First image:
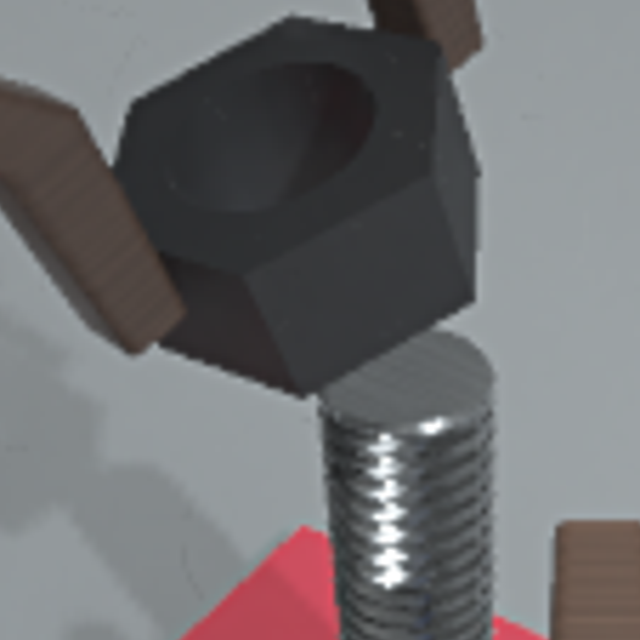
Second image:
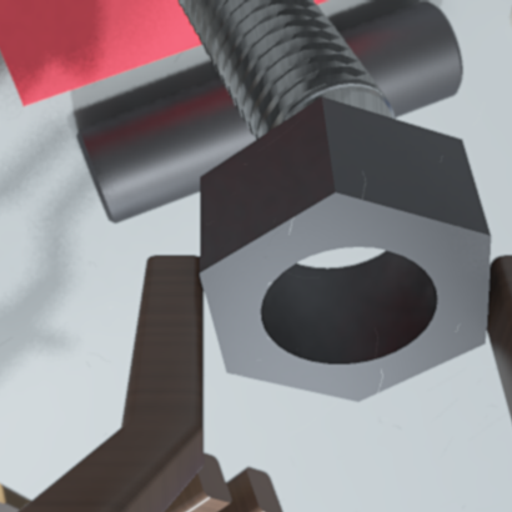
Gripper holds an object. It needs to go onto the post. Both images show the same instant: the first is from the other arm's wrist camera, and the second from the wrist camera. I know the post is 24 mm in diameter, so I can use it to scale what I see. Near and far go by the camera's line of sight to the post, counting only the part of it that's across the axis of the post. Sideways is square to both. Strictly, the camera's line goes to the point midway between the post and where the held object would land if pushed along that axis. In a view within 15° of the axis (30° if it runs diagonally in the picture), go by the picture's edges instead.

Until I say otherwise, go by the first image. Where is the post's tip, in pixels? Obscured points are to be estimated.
(405, 373)
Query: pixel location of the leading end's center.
(322, 258)
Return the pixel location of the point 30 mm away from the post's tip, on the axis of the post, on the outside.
(398, 169)
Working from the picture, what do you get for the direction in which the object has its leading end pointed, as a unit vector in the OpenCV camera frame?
[0.23, 0.53, 0.82]
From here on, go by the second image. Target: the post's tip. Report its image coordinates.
(335, 144)
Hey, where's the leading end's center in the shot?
(334, 211)
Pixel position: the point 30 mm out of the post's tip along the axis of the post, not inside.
(412, 262)
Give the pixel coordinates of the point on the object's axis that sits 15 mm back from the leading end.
(344, 282)
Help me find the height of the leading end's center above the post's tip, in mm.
19.9
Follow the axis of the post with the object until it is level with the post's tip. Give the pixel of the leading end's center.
(288, 134)
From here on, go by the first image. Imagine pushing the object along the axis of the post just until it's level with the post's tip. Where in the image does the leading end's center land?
(332, 390)
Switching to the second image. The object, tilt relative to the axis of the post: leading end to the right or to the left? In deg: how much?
15 degrees right
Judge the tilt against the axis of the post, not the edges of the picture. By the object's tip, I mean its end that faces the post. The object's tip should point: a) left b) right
a
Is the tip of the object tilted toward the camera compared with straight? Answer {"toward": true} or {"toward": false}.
{"toward": false}
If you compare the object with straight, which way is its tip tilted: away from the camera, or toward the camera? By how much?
Away from the camera, 9 degrees
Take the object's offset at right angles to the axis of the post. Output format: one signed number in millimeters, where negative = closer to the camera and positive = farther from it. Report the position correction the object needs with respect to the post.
8.1
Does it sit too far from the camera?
No.
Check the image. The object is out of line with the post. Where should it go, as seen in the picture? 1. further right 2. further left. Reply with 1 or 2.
1
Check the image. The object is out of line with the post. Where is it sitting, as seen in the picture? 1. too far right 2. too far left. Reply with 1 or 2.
2
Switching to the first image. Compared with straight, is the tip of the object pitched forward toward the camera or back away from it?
The tip is pitched back away from the camera.
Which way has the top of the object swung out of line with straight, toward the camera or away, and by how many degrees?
Toward the camera, 11°
